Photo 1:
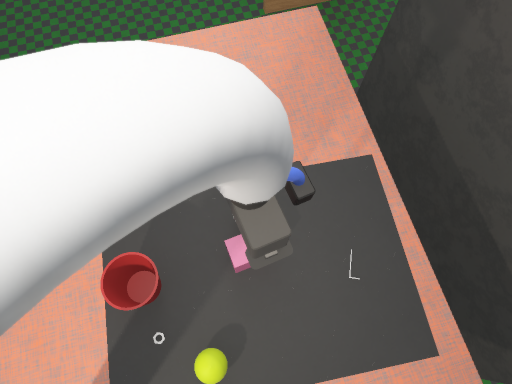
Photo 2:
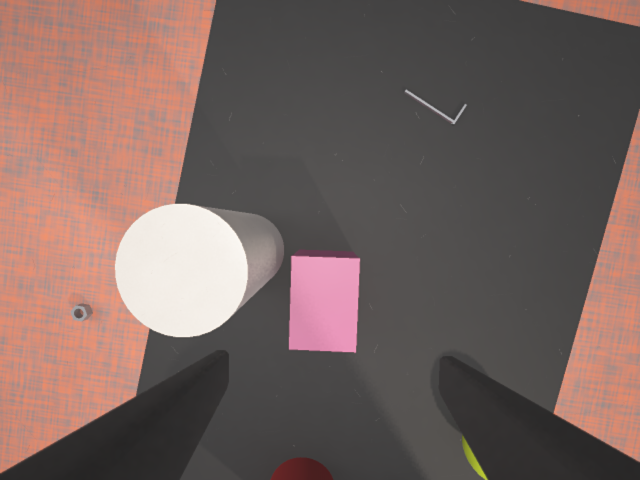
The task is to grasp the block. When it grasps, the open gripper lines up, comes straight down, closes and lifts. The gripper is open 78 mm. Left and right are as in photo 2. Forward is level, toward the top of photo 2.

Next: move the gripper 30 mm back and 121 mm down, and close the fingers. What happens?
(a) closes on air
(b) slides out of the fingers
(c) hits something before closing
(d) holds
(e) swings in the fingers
d

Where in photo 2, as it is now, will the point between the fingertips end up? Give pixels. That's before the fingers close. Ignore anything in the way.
(329, 333)

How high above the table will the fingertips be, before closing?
25 mm

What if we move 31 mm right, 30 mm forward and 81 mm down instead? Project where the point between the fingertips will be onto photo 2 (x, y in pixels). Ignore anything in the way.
(379, 263)

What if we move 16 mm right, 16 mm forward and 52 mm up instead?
(417, 422)

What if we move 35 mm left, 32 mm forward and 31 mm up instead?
(203, 309)

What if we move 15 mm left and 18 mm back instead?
(294, 418)
